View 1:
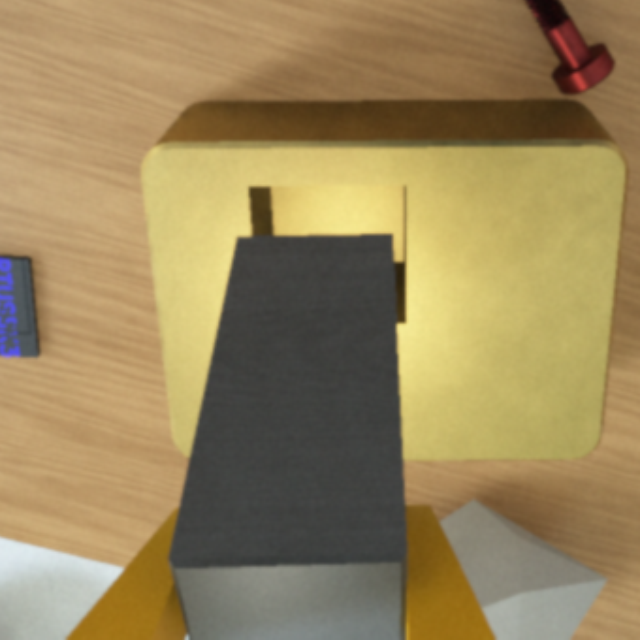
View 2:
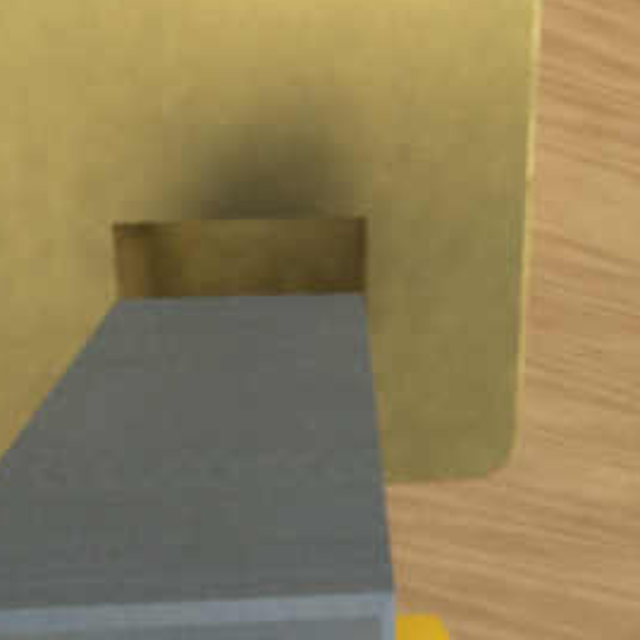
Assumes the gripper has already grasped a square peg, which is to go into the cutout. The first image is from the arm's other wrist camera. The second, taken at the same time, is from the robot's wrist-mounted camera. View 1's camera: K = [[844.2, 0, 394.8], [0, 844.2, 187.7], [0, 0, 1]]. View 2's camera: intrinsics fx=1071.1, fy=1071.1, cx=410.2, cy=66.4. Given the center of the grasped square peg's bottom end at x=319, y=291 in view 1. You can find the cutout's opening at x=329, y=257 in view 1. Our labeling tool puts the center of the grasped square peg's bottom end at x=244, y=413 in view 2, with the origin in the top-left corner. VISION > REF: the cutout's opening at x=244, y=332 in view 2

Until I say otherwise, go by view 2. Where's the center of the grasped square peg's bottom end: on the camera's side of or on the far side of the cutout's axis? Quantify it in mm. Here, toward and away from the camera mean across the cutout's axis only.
0.9 mm to the far side
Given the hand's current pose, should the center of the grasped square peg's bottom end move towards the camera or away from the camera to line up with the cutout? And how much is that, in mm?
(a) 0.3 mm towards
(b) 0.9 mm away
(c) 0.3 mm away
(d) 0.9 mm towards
d
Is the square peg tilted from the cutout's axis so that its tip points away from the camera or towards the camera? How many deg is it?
12.1 degrees away
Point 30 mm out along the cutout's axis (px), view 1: x=319, y=322
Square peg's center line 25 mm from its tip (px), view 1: x=313, y=378
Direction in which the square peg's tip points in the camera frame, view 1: [-0.03, -0.55, 0.83]
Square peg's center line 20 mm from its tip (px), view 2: x=229, y=481
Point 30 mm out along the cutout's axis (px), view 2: x=230, y=460
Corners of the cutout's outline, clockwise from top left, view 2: x=112, y=223, x=366, y=216, x=366, y=433, x=127, y=444
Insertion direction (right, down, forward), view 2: [-0.09, -0.27, 0.96]
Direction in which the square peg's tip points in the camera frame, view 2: [-0.07, -0.06, 1.00]
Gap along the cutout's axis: 18.9 mm
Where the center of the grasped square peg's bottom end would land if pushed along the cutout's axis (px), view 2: x=251, y=338
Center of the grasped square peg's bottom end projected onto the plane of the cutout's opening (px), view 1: x=325, y=253
